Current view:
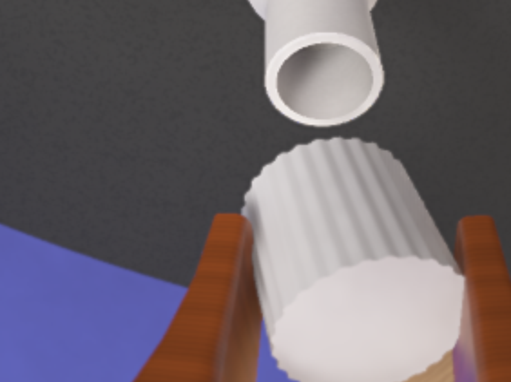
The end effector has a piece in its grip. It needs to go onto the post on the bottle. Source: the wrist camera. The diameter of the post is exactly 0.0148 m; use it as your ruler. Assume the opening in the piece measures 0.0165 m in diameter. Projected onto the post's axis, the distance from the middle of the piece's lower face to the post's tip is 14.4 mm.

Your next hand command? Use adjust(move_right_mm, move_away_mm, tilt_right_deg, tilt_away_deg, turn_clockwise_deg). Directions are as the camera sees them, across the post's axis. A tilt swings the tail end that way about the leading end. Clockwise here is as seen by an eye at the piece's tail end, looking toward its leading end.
adjust(1.2, -7.5, -9, 6, 0)
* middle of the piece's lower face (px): (327, 207)
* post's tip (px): (324, 82)
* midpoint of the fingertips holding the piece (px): (355, 259)
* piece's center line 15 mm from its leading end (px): (361, 296)
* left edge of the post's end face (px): (265, 87)
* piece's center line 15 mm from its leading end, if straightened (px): (339, 310)
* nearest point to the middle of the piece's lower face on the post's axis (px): (333, 160)
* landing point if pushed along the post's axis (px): (320, 128)
